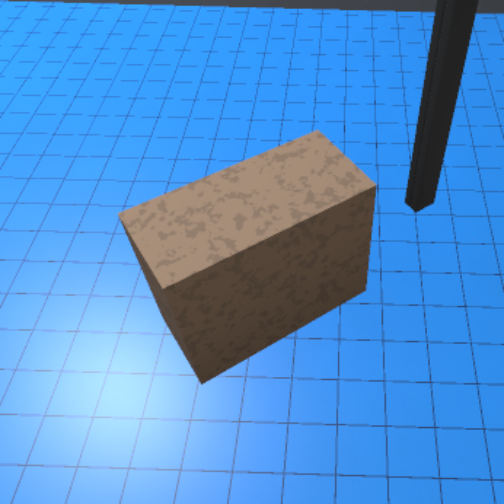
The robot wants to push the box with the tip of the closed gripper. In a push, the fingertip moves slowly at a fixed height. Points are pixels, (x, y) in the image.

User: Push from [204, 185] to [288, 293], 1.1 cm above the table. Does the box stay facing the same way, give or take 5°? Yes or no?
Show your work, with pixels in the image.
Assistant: In the image, it goes mostly down.
The center of mass is at [259, 257]. Projected to the push's height, it's at [263, 286].
The push's line passes right of the center of mass.
Pushing down, right of the center of mass, turns it clockwise.
Answer: No
